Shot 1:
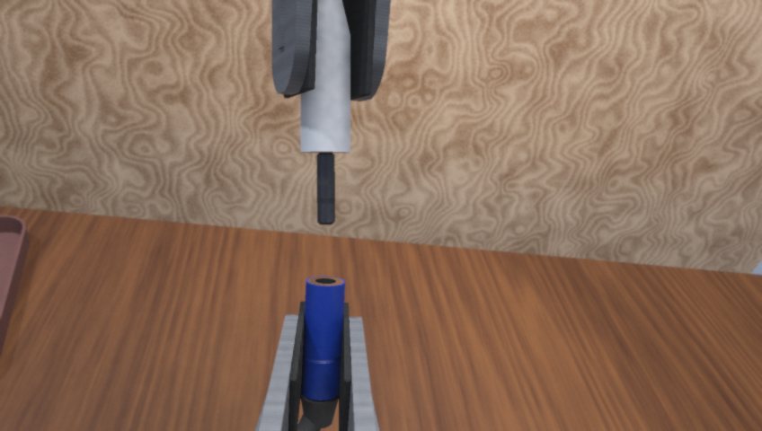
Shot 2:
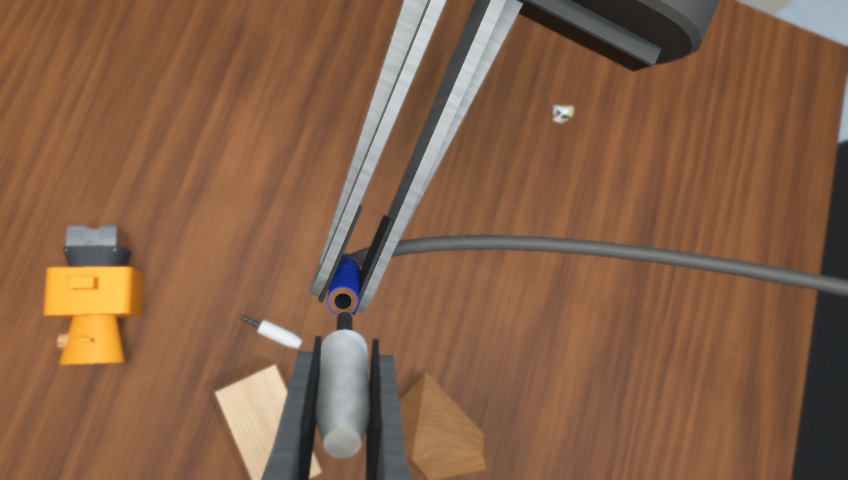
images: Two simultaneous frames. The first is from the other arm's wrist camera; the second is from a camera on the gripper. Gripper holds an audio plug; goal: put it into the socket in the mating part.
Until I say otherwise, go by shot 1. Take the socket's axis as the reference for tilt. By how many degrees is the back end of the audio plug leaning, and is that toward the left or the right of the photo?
3°, toward the left.
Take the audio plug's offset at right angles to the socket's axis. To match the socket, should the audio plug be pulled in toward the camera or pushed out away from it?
Pushed out
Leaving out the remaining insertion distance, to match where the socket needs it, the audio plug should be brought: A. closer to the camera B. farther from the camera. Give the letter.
B
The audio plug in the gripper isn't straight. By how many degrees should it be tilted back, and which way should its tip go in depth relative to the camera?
4°, tip away from the camera
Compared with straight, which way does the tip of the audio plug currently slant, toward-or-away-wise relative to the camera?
Toward the camera
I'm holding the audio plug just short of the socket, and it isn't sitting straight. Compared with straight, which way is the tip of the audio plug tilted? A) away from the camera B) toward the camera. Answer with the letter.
B
